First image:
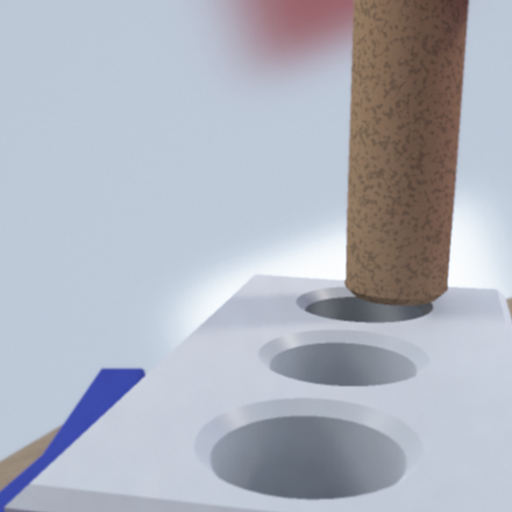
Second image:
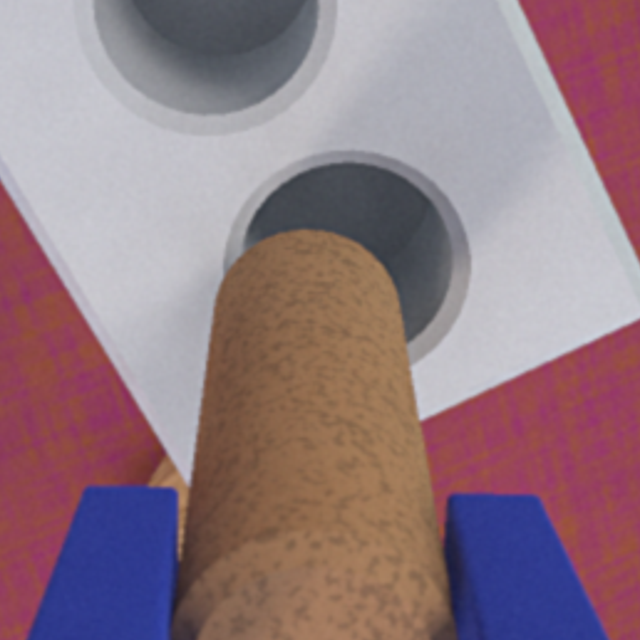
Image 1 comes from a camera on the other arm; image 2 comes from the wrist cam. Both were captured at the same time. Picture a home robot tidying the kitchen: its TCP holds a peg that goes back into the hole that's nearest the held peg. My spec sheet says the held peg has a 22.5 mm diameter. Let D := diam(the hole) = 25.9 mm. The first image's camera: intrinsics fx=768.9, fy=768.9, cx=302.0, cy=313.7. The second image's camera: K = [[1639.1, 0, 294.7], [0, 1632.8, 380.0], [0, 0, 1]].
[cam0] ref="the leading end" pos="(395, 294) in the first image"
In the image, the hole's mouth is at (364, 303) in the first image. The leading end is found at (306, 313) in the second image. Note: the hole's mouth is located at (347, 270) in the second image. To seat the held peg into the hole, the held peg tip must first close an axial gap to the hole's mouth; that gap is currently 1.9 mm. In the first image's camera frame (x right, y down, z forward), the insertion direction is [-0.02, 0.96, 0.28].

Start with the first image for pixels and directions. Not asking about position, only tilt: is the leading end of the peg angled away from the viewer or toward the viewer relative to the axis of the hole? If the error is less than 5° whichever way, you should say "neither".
neither

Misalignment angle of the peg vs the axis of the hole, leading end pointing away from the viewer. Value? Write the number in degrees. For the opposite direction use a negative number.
1
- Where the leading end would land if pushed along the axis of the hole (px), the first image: (394, 302)

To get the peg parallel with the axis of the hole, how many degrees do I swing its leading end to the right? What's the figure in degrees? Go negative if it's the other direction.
0
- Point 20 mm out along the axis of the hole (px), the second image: (352, 330)
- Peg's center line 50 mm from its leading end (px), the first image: (408, 53)
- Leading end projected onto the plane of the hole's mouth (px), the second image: (306, 308)
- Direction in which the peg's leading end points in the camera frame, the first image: [-0.02, 0.96, 0.29]

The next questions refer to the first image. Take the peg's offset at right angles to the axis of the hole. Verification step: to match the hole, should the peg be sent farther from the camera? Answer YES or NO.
NO

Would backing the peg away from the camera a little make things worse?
Yes
